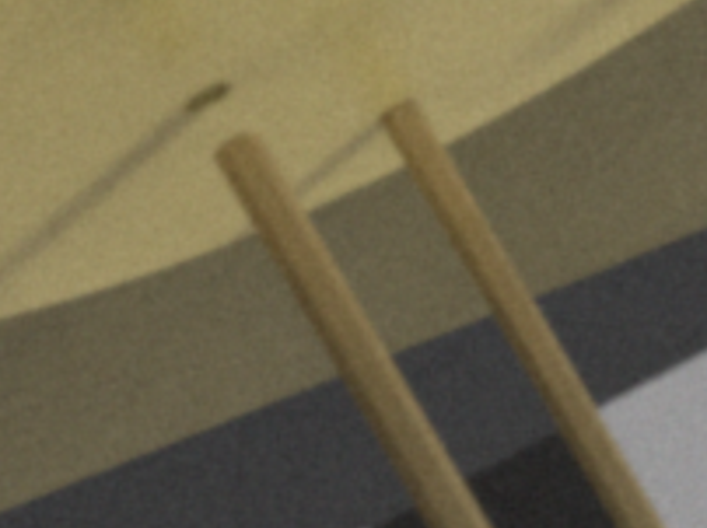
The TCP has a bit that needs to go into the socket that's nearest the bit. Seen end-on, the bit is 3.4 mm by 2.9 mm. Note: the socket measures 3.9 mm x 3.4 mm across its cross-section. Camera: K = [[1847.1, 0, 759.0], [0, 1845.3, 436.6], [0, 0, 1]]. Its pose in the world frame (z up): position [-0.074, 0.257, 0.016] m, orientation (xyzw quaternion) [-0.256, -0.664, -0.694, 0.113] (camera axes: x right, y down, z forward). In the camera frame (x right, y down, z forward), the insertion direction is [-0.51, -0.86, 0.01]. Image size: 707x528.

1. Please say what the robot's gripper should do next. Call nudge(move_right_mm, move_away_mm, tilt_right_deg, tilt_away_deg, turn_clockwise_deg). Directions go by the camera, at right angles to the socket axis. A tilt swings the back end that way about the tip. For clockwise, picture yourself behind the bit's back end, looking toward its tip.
nudge(0.0, 0.2, 0, 0, -2)
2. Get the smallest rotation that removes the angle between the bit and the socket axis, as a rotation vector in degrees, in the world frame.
[0, 0, 0]
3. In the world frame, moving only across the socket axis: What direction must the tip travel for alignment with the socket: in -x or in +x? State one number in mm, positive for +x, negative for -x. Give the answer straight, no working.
+0.1
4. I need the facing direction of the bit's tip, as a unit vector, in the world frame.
[0.00, 0.00, -1.00]
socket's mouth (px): [207, 97]
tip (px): [235, 143]
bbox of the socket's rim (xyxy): [181, 82, 233, 111]
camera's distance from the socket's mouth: 12.8 cm
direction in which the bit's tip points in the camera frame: [-0.51, -0.86, 0.01]
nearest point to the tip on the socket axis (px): [234, 144]
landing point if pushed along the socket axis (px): [207, 96]
